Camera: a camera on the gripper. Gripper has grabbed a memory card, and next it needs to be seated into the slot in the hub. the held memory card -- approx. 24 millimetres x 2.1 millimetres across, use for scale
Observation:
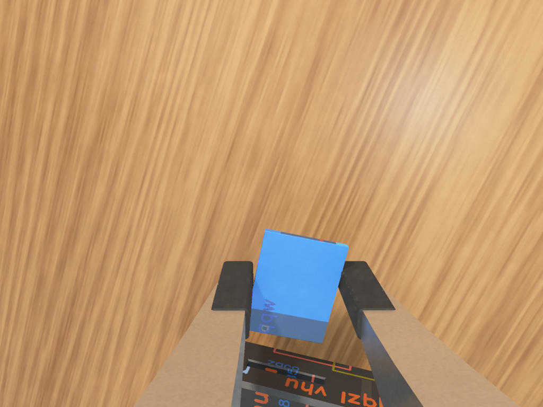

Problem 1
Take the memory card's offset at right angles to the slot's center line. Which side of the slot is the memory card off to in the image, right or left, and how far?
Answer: Left, 2 mm
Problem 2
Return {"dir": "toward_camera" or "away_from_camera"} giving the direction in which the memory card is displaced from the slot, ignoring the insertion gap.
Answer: {"dir": "toward_camera"}
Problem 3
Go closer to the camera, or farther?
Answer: Farther.
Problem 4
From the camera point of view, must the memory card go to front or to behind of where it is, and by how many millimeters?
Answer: To behind, 2 mm
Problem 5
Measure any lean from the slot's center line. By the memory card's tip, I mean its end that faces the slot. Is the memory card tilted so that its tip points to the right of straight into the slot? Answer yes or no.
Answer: no
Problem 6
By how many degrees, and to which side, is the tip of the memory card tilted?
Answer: 6° to the left
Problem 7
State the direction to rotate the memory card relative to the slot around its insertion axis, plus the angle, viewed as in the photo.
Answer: clockwise, 14°
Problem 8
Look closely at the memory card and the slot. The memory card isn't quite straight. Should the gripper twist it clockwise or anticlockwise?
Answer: clockwise
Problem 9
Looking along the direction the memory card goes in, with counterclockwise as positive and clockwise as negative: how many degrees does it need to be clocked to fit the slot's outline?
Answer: -14°
